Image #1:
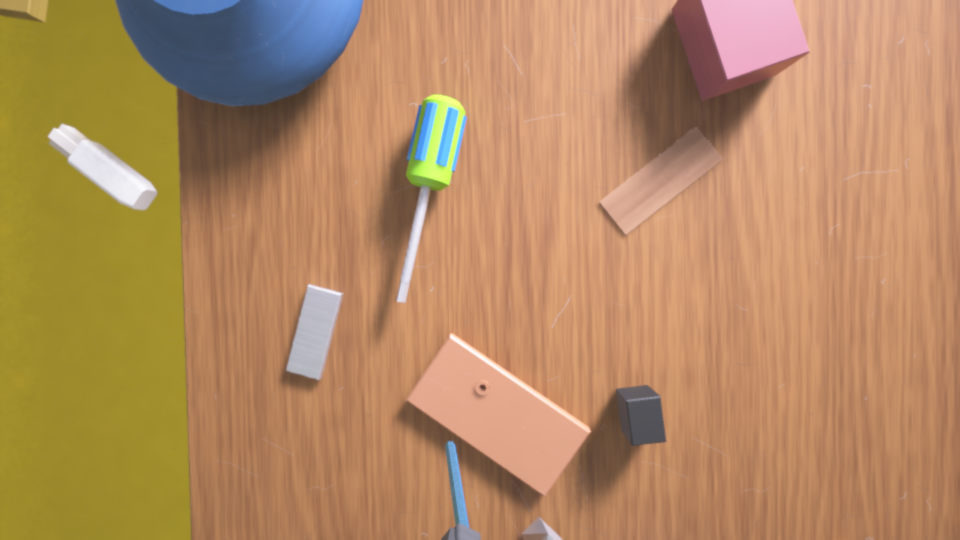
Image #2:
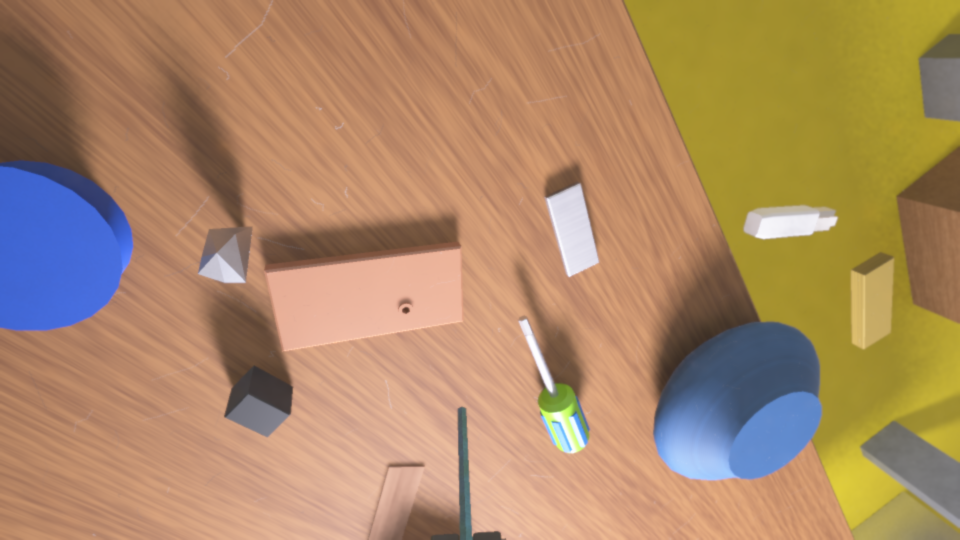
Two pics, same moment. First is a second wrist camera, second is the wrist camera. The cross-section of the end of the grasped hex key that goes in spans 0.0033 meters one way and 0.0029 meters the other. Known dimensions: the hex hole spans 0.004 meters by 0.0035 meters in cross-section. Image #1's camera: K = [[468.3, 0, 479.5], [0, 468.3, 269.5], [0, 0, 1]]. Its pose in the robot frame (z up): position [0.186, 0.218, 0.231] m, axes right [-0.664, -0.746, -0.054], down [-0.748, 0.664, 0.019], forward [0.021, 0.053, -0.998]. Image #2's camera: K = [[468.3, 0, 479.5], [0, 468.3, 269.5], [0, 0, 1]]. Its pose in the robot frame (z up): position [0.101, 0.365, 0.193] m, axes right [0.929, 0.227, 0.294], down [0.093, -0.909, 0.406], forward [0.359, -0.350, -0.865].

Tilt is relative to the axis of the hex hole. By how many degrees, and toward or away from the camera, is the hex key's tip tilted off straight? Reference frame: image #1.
5 degrees, toward the camera.
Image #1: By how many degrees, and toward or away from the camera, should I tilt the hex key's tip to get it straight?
5 degrees, away from the camera.
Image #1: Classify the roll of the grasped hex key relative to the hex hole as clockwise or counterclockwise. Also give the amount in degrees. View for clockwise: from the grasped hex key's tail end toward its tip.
Hard to tell from this view: somewhere between 12 deg clockwise and 23 deg counterclockwise. A closer look or another angle would help.
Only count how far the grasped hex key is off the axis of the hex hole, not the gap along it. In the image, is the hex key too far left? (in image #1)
Yes
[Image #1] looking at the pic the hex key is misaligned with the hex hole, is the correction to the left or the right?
to the right
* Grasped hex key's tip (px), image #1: (449, 445)
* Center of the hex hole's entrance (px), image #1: (482, 388)
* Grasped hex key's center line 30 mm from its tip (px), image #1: (459, 505)
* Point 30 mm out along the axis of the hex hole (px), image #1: (479, 407)
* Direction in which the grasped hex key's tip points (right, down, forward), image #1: [-0.14, -0.16, 0.98]
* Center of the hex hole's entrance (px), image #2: (405, 310)
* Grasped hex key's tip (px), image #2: (461, 409)
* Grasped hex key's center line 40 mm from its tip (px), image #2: (465, 525)
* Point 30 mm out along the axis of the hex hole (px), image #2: (417, 346)
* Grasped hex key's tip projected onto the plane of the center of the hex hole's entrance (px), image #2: (419, 302)
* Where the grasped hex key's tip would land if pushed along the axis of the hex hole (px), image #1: (467, 385)
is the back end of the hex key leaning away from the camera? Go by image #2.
no
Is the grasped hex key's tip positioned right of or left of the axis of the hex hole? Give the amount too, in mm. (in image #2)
Right, 7 mm
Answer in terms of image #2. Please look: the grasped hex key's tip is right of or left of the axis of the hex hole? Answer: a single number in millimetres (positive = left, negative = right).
-7
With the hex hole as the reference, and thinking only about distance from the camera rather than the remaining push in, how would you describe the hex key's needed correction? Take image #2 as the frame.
Further from the camera
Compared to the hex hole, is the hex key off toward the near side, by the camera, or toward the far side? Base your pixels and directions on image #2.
Toward the near side, 2 mm.
